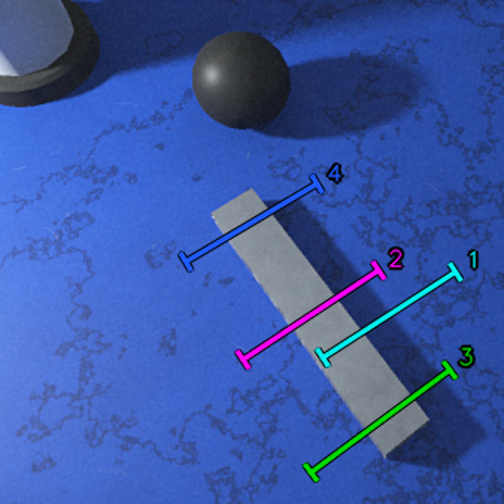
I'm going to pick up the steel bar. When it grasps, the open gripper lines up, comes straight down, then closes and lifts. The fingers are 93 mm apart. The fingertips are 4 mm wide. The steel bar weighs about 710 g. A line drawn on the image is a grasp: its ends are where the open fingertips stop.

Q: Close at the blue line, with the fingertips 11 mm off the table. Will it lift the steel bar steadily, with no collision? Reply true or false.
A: false
